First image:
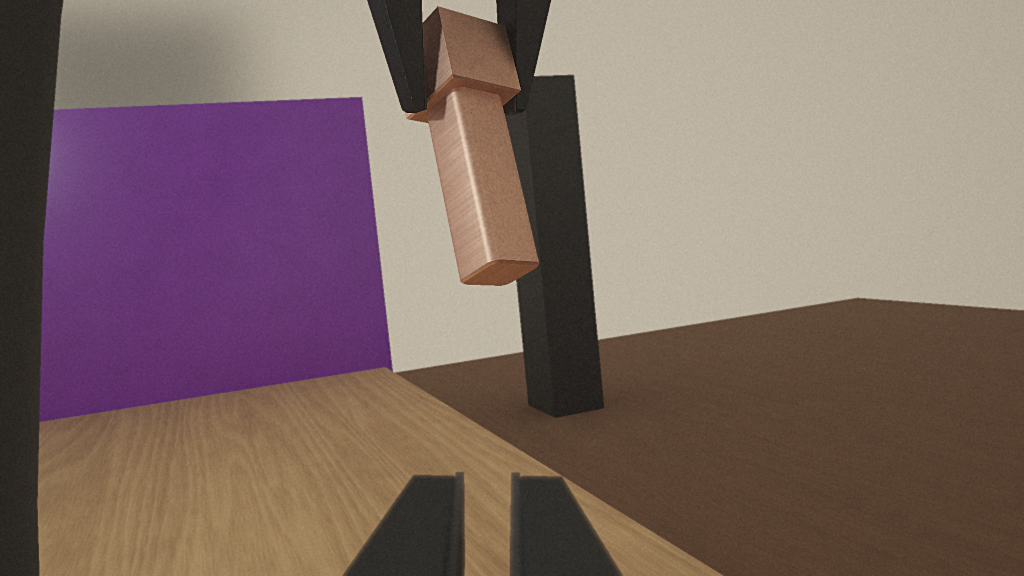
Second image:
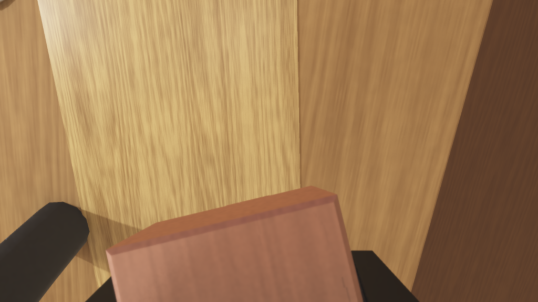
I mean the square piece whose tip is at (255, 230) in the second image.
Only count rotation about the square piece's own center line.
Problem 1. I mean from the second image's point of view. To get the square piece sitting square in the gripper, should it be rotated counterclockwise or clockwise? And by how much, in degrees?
clockwise, 14°
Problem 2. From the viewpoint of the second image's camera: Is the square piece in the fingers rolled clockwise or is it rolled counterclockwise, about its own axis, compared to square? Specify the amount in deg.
counterclockwise, 14°
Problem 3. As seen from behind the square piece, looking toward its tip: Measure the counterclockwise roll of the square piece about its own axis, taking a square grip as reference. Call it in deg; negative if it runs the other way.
14
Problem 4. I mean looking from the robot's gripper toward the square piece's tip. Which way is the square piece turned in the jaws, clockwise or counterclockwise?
counterclockwise
